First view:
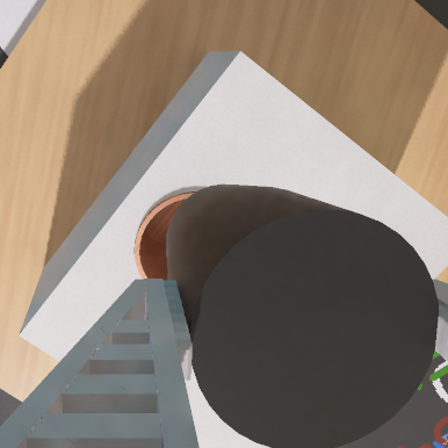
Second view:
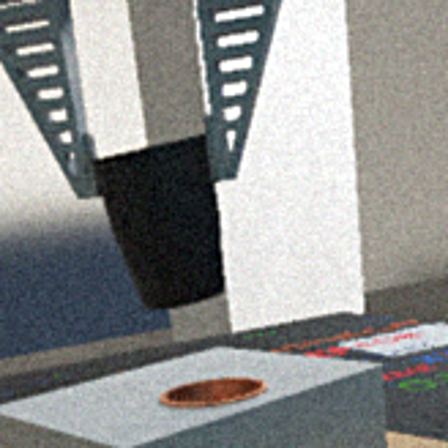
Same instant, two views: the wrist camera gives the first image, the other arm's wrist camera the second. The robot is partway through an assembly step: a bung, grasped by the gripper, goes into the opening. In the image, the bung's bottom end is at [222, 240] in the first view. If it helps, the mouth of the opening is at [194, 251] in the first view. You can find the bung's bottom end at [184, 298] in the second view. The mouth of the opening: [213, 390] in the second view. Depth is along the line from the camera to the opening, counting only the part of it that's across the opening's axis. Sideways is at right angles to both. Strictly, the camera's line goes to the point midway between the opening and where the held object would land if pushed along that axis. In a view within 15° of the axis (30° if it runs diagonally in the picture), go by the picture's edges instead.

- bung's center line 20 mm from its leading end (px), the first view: [261, 279]
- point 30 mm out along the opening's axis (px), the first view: [218, 313]
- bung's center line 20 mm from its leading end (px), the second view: [165, 218]
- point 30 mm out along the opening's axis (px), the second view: [199, 282]
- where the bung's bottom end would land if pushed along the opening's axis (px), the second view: [198, 403]
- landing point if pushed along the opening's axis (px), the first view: [198, 197]

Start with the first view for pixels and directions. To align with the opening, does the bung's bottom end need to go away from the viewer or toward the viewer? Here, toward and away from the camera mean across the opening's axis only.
away

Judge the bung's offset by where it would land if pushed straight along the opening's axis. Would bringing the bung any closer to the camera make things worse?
Yes

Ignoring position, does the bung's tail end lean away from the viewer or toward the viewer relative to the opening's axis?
toward

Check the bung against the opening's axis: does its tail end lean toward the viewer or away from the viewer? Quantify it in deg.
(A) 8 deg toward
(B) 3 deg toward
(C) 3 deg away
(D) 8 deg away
B

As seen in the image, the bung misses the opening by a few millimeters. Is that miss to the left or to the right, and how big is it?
To the right, 6.4 mm

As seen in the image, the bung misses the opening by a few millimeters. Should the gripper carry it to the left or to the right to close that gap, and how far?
To the left, 6.4 mm

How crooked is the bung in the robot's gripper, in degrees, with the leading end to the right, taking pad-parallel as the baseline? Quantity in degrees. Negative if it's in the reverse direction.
-4

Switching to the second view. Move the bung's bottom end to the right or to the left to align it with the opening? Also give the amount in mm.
4.5 mm right

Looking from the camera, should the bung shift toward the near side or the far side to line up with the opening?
Far side
